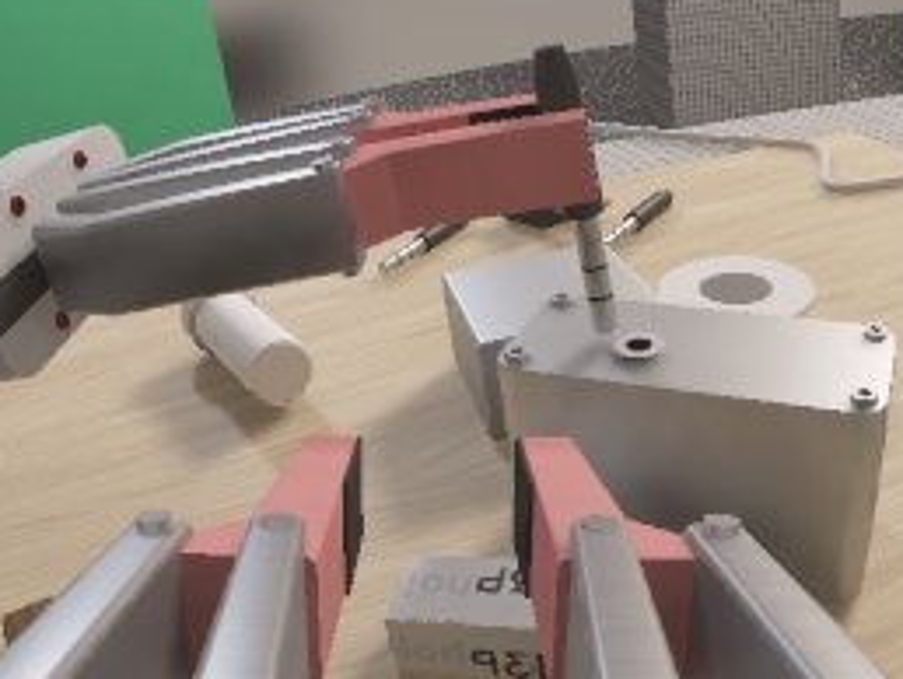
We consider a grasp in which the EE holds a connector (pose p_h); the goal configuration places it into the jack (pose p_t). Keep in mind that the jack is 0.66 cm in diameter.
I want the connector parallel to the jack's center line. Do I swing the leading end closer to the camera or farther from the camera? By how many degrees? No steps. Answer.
Farther, 2°

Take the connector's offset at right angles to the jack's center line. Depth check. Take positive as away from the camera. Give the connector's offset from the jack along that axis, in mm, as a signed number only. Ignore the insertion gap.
+7.3

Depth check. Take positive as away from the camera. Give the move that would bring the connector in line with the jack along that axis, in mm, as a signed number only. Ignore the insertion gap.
-7.3

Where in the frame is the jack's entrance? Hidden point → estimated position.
(639, 344)

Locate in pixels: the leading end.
(606, 330)

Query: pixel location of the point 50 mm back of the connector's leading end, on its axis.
(565, 127)

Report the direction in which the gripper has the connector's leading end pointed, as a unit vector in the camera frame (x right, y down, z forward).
[0.24, 0.86, 0.46]

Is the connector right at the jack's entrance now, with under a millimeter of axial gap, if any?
Yes

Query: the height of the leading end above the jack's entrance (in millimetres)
0.4 mm

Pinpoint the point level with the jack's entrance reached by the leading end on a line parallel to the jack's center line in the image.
(606, 331)

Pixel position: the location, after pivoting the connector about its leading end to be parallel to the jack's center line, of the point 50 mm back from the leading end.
(589, 126)
